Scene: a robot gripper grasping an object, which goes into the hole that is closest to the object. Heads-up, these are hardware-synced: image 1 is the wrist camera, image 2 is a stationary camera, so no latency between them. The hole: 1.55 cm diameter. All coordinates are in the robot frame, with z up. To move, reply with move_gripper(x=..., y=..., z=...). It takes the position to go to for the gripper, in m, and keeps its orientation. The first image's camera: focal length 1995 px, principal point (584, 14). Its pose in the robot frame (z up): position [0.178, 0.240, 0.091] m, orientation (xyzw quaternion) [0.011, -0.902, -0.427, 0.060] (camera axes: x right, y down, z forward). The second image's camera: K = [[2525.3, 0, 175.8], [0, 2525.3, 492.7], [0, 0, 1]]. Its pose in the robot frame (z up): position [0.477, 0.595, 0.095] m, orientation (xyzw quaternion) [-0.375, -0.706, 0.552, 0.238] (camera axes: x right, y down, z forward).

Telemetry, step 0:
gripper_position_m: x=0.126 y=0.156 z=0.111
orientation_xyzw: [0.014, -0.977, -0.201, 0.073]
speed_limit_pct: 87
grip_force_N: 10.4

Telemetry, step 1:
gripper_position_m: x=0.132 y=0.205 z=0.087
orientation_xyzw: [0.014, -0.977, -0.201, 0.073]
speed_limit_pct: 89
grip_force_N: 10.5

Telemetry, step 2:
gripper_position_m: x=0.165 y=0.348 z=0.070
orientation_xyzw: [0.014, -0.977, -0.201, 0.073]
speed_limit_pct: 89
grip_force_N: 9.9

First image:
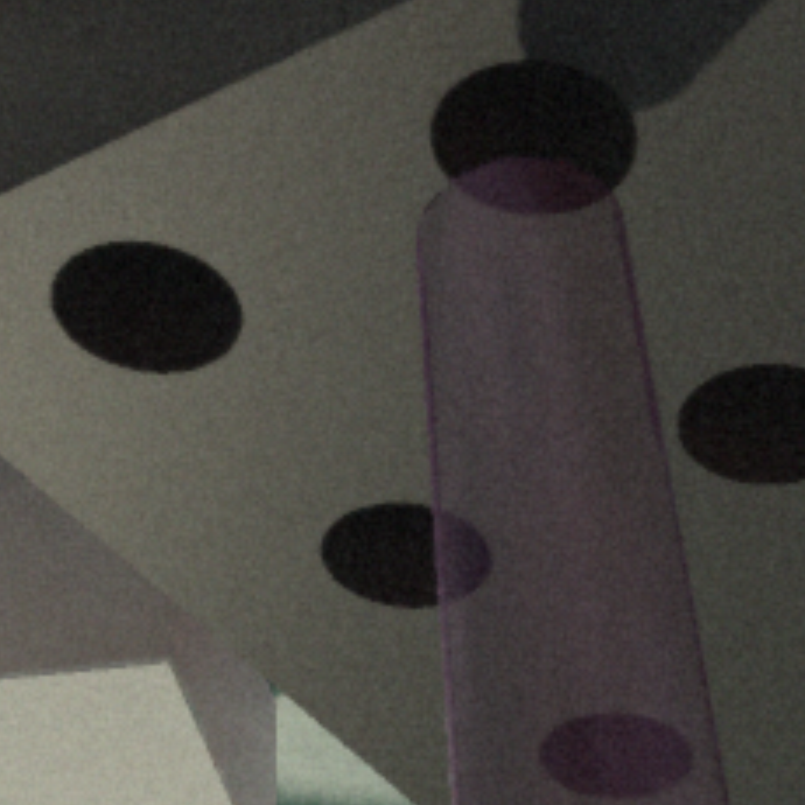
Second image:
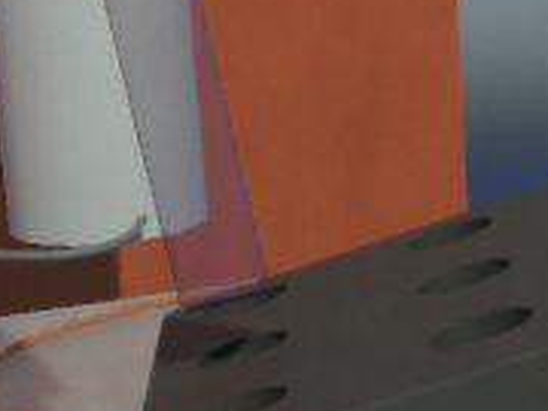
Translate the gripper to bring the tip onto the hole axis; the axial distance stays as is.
move_gripper(x=0.164, y=0.347, z=0.070)
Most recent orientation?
[0.014, -0.977, -0.201, 0.073]
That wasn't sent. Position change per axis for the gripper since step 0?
x=0.039 y=0.192 z=-0.041
